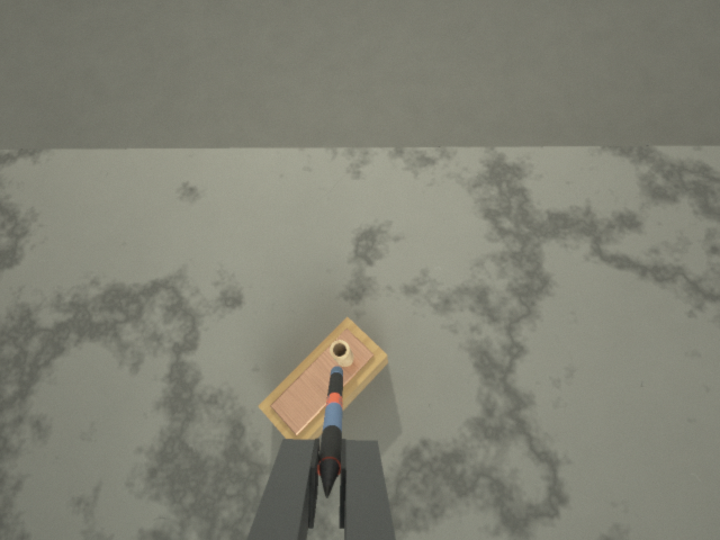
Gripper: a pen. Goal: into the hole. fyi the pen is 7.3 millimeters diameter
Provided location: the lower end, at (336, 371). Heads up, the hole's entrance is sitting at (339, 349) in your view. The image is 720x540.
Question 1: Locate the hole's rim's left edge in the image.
(332, 349)
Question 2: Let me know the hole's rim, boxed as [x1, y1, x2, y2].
[333, 343, 346, 356]
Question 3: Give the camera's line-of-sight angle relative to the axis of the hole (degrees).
12°
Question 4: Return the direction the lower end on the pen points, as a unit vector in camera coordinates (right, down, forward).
[-0.03, -0.01, 1.00]
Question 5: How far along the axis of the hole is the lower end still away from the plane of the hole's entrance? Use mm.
Hard to tell from nearly end-on: roughly 0 to 22 mm. A look from the side would help.
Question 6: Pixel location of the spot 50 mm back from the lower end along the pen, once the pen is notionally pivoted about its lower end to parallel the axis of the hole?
(323, 358)
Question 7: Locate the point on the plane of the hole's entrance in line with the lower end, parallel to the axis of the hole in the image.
(338, 372)
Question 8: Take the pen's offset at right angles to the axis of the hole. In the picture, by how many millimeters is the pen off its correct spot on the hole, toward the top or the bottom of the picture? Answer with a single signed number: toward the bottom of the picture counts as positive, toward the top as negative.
+13.6 mm
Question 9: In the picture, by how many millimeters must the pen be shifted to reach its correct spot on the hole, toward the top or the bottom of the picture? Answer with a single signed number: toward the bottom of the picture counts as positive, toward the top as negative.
-13.6 mm
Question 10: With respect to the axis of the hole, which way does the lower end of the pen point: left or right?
Left
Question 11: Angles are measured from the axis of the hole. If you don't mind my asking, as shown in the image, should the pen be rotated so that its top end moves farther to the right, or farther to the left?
Its top end should move 6° farther to the left.
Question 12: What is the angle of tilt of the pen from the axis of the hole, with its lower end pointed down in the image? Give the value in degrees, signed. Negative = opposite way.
-21
